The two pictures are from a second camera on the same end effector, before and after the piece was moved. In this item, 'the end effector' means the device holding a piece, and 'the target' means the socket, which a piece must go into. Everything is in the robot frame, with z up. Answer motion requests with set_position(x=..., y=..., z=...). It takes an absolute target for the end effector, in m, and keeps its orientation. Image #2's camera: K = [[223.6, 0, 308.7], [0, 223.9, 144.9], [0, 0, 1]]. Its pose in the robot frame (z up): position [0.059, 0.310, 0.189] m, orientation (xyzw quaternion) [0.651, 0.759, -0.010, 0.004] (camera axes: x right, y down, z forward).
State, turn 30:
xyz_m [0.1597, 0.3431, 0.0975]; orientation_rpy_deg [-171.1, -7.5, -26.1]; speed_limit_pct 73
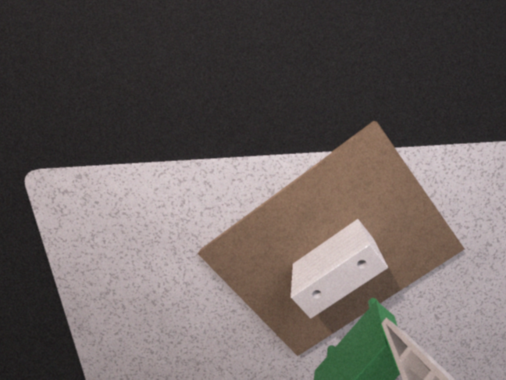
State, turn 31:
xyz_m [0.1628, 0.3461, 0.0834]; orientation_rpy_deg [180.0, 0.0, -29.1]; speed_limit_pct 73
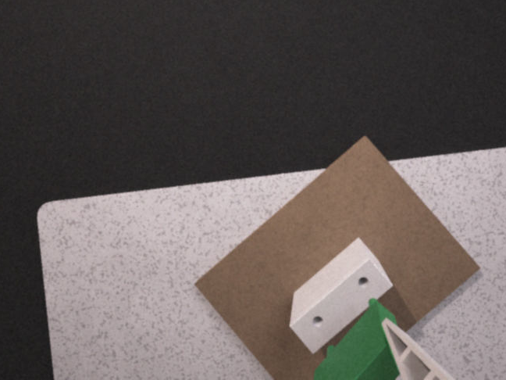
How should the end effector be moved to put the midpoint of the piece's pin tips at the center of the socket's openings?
set_position(x=0.1572, y=0.3395, z=0.0719)
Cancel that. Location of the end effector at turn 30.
[0.1597, 0.3431, 0.0975]
